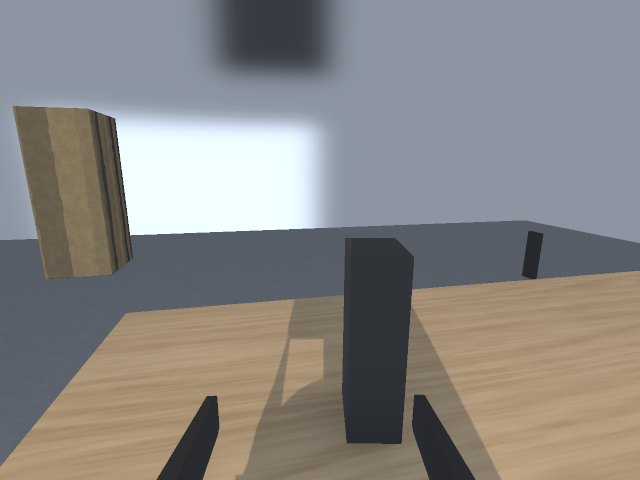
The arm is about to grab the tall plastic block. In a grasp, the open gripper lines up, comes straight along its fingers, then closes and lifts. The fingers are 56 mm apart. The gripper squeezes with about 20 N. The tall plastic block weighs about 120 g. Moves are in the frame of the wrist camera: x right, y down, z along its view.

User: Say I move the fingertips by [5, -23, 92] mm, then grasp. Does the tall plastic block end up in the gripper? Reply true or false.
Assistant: false

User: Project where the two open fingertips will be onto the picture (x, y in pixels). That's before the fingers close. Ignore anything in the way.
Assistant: [277, 286] and [376, 286]

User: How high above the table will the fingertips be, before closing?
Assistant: 80 mm
